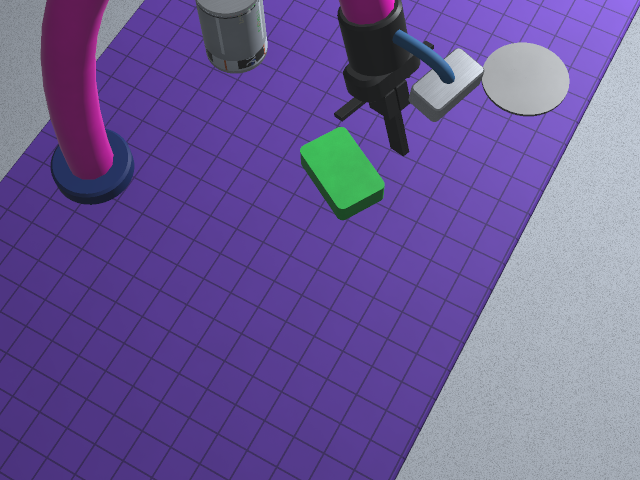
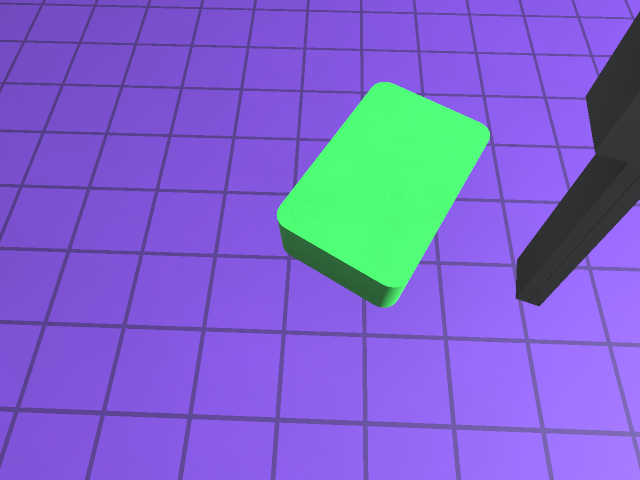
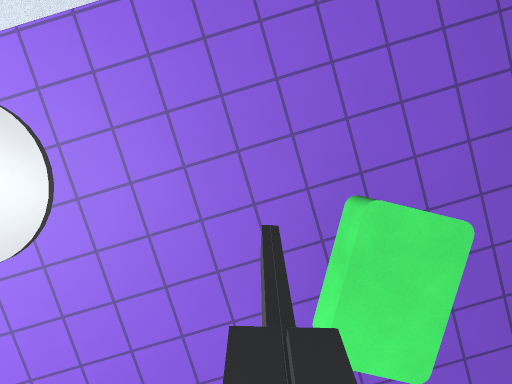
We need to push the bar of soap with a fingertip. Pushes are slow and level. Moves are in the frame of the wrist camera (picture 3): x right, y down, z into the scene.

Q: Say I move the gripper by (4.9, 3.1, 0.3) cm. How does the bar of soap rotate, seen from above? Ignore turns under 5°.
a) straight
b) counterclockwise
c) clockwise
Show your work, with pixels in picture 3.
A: The push goes from (269, 240) to (354, 293).
In picture 3, it goes mostly right.
The center of mass is at (385, 283).
The push's line passes below the center of mass.
Pushing right, below the center of mass, turns it counterclockwise.
Answer: b
